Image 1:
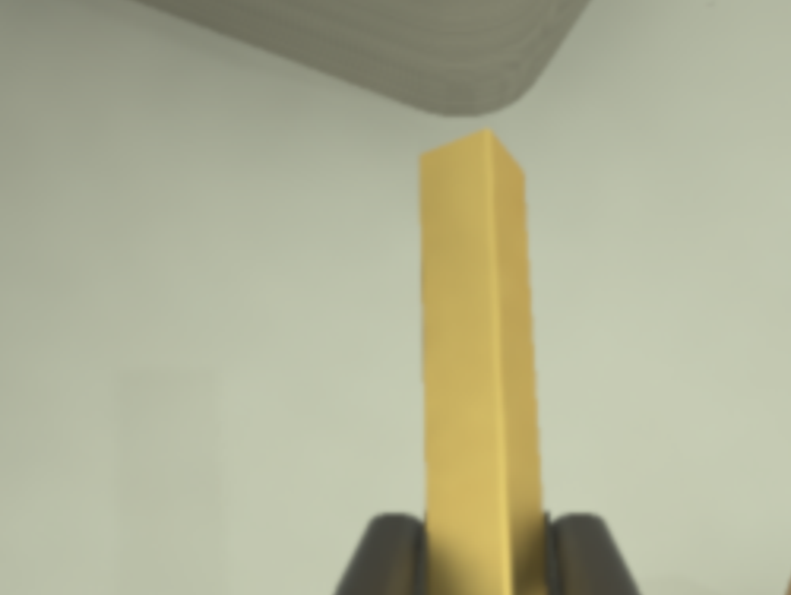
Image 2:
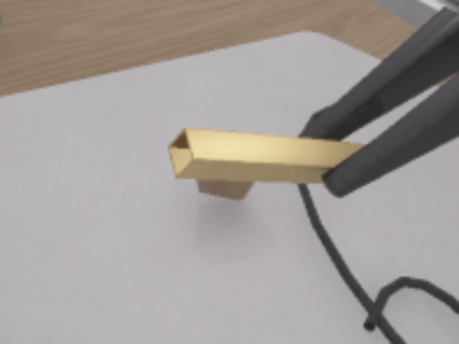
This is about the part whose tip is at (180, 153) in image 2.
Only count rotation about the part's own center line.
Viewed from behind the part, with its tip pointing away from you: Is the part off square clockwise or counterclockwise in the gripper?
Counterclockwise
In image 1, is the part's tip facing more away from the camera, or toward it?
Away
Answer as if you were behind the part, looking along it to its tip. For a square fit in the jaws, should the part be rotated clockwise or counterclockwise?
Clockwise
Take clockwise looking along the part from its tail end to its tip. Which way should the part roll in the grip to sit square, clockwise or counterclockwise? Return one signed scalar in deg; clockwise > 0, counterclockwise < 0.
28
